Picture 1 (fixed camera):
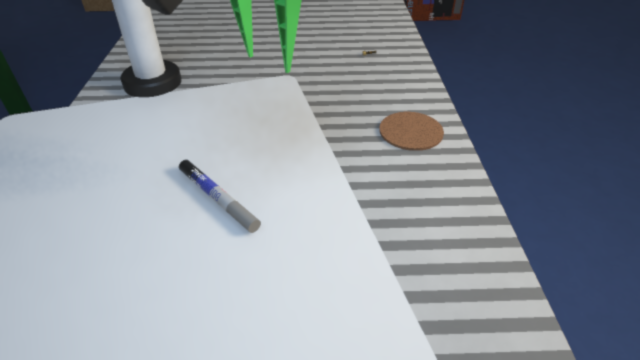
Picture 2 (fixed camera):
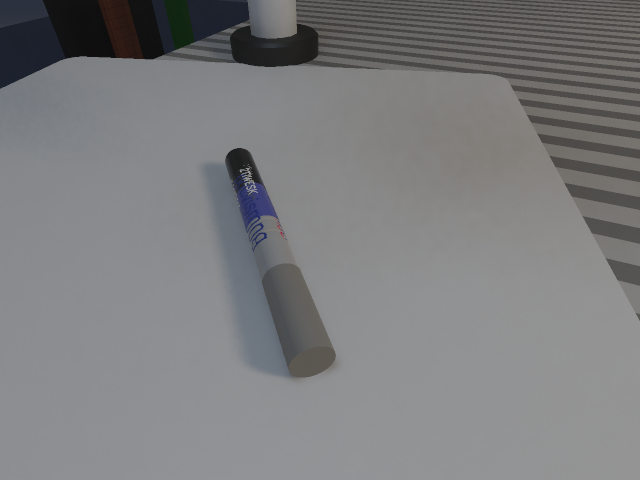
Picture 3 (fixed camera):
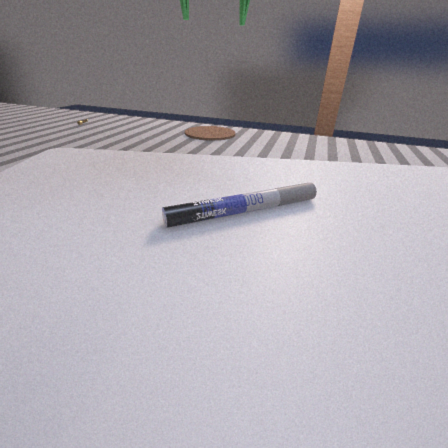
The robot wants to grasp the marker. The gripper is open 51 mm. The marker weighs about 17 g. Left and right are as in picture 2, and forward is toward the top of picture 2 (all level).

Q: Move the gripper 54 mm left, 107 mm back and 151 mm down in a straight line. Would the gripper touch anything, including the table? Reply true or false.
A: true
